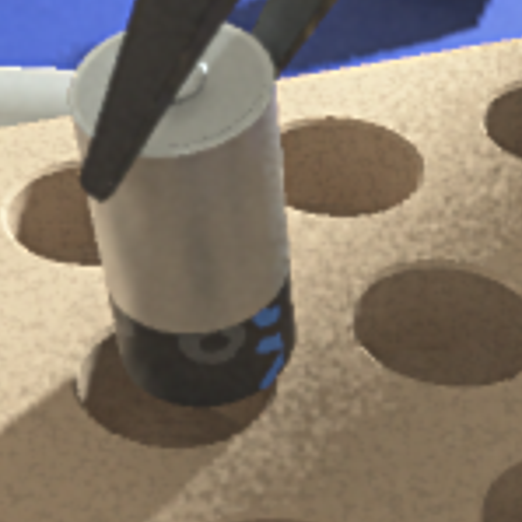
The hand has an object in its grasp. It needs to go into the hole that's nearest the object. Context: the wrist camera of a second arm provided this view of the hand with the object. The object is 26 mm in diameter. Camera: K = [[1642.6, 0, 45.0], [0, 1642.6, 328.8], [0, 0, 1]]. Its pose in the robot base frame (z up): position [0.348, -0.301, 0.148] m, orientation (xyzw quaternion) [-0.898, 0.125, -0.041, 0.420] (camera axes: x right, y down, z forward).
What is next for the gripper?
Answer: Tilt the object's tail end 6.8 degrees right and 9.4 degrees away from the camera, pivoting on its tip. Move the object 0.0047 m left and 0.0030 m toward the camera. Then slide it straight in.

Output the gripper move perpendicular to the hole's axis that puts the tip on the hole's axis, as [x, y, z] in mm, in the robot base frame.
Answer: [-5.4, -1.2, 0.0]

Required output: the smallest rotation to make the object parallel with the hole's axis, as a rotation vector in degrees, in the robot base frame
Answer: [-6, 10, 0]

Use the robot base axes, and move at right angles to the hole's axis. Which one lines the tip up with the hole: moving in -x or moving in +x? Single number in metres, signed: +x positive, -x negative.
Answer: -0.0054

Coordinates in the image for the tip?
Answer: [207, 339]

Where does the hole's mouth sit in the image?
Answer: [174, 376]

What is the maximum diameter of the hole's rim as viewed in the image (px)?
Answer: 194

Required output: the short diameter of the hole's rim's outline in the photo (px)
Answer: 128

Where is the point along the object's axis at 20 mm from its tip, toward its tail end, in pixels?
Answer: [193, 246]

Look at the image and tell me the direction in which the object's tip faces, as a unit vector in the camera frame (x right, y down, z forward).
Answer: [0.16, 0.65, 0.74]

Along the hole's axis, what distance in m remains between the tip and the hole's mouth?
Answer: 0.0047 m

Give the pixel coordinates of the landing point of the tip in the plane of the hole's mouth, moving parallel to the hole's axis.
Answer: [206, 363]
